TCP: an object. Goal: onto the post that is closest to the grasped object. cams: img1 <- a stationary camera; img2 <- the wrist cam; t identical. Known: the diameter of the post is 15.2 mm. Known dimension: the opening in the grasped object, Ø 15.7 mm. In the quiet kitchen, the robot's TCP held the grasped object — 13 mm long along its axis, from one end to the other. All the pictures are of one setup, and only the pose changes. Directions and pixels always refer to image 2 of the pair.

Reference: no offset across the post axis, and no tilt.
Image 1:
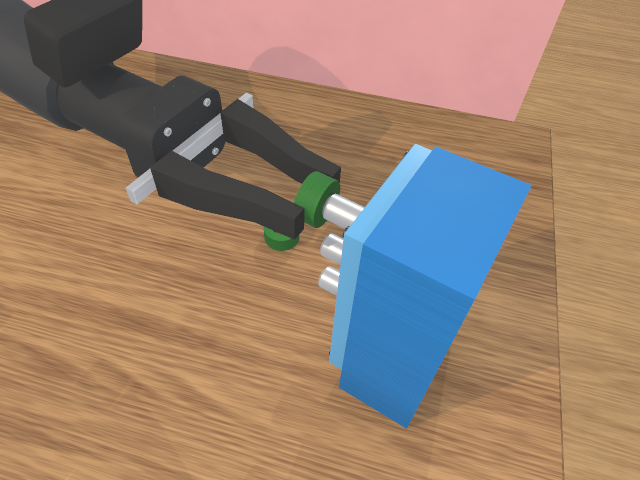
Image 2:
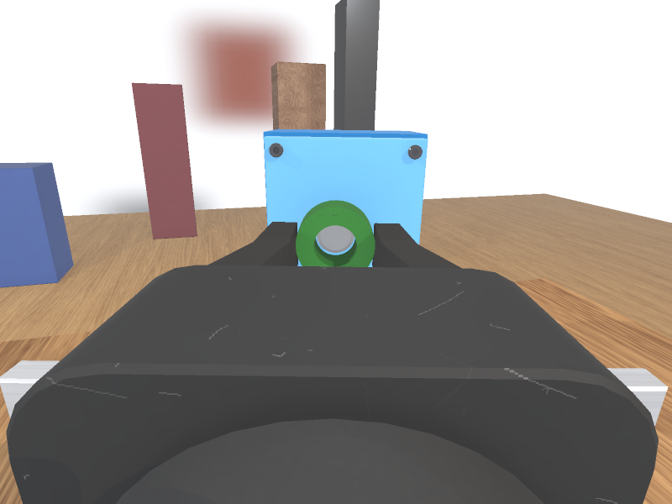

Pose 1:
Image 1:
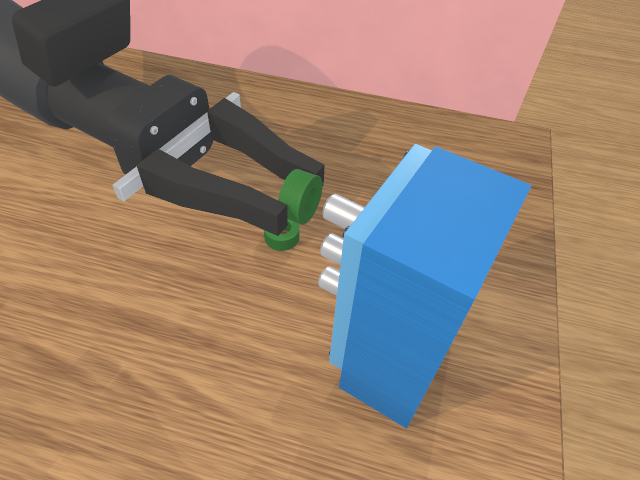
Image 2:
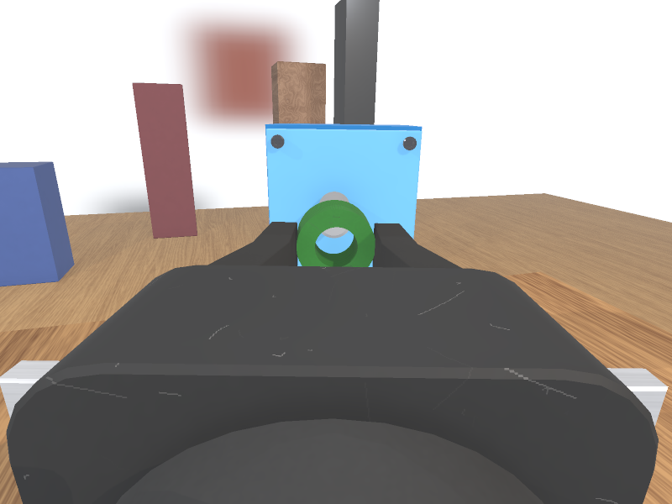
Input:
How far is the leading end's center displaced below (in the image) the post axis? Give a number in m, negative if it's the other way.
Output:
+0.003

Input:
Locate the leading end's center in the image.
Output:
[333, 235]

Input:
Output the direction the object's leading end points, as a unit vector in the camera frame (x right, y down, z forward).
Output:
[-0.07, -0.38, 0.92]
